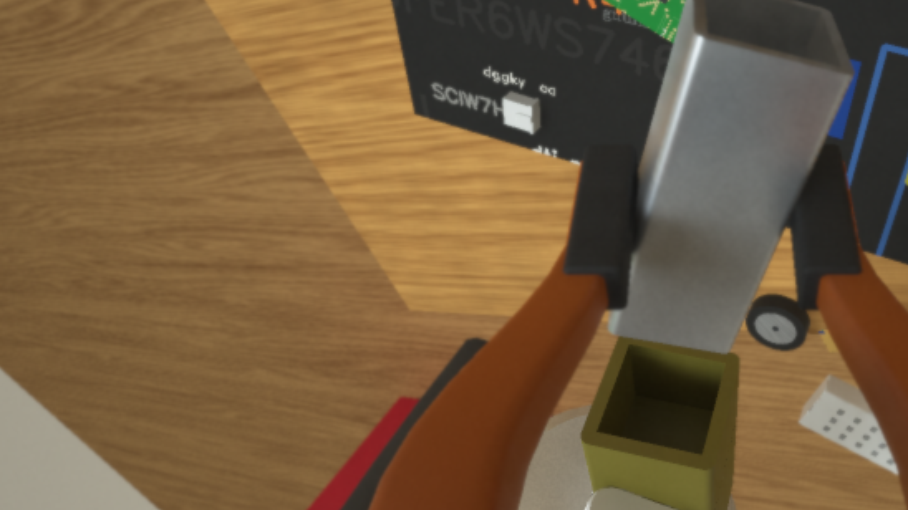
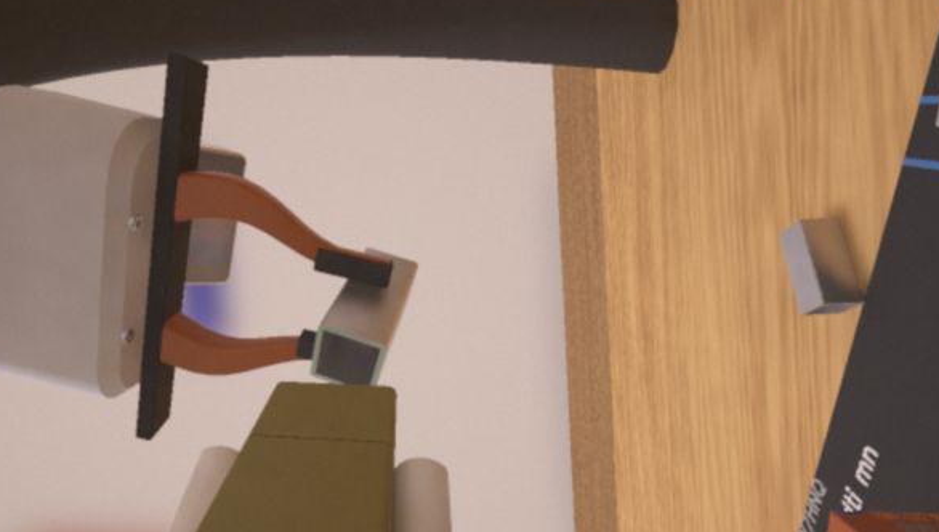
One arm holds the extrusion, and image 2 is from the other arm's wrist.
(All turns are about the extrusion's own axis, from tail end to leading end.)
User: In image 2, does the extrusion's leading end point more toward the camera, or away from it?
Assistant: toward
